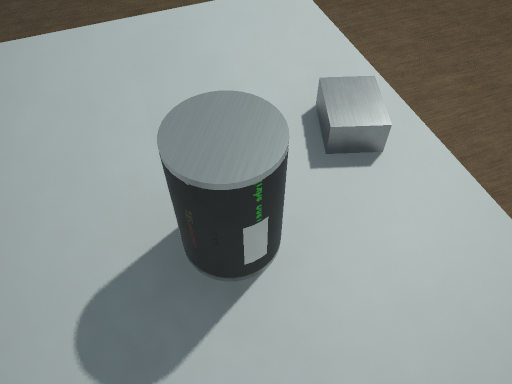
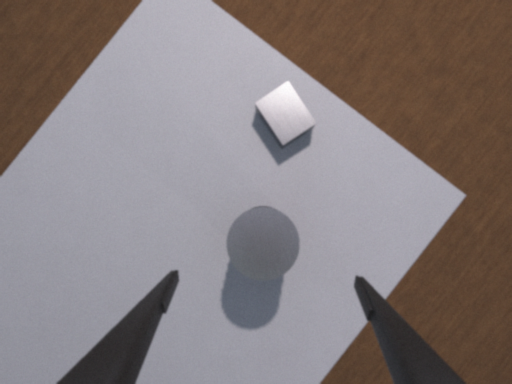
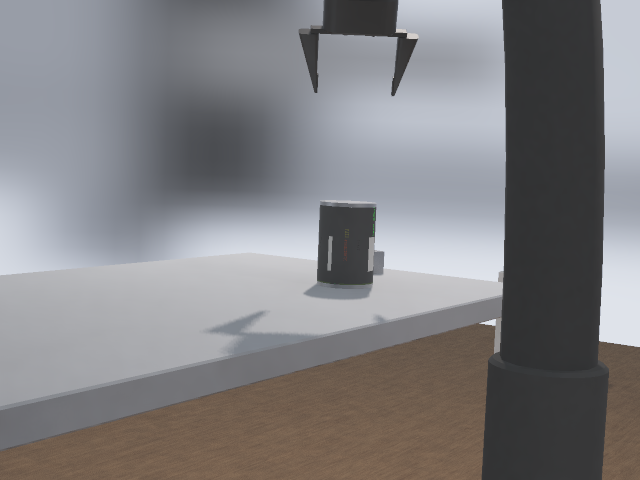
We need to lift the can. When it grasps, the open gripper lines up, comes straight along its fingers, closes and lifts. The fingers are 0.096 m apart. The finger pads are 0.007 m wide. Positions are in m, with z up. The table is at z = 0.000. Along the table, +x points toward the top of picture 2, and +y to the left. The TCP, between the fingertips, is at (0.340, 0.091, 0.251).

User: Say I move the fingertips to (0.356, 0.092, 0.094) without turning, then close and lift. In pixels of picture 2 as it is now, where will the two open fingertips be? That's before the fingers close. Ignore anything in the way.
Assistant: (219, 225) and (309, 227)

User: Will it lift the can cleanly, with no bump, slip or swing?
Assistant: Yes.

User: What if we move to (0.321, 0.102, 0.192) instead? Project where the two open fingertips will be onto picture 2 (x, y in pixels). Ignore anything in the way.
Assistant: (186, 282) and (316, 286)

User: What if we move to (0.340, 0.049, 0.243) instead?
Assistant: (256, 272) and (426, 277)

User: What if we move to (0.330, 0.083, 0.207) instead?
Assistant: (208, 275) and (348, 279)
